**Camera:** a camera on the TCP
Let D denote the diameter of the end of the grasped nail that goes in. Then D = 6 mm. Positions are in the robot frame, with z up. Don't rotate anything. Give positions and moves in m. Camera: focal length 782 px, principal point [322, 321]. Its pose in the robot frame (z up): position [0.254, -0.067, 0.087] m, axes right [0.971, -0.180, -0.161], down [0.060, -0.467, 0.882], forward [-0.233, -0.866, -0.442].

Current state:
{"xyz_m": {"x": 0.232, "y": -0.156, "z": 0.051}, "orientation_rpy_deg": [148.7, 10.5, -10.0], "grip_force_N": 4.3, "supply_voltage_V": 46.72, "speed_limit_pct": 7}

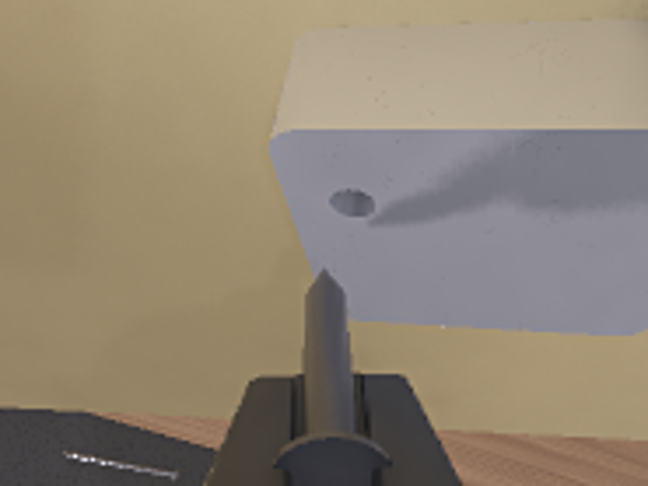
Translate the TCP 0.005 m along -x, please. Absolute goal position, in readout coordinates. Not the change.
{"x": 0.227, "y": -0.156, "z": 0.051}
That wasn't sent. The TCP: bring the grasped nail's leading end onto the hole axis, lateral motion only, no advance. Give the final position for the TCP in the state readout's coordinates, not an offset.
{"x": 0.236, "y": -0.152, "z": 0.051}
